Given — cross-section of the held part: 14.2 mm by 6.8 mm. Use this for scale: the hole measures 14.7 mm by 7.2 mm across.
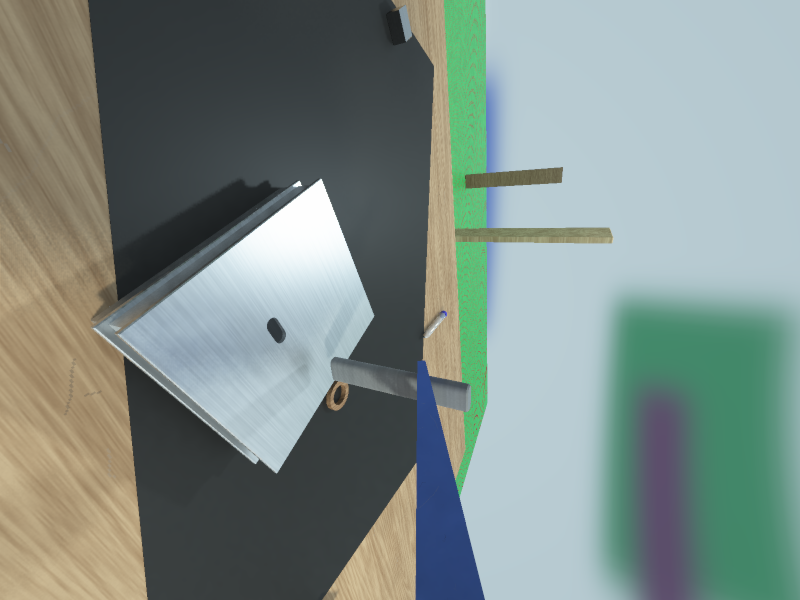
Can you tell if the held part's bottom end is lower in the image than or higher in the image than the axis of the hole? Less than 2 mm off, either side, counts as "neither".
lower
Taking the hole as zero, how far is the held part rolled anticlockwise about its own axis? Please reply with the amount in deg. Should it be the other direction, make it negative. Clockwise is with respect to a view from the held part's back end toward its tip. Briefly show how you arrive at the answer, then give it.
Across its tip, its midline runs from (332, 358) to (335, 377)
Matched to the hole, that would run from (330, 361) to (338, 375)
So it's rolled about 21° clockwise
Answer: -21
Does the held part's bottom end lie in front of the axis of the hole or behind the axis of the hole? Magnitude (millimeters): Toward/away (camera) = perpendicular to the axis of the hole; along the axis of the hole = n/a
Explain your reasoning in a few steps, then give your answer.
Tip at (334, 368), hole at (276, 330)
Gap along the axis ≈ 10.5 mm
Pushed straight in, it lands at (319, 365)
Its miss has a component of 49.7 px away from the viewer
Scale that way ≈ 1.3 px/mm
Offset = 49.7 / 1.3 = 38.2 mm
Answer: behind, 38.2 mm
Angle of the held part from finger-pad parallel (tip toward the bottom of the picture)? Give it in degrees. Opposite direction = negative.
0
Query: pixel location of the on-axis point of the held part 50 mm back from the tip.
(416, 386)
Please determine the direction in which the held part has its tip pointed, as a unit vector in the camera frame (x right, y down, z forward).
[-0.91, -0.09, 0.42]
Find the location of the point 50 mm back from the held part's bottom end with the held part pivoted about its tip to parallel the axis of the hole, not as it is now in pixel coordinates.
(416, 386)
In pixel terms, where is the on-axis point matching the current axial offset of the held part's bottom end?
(293, 333)
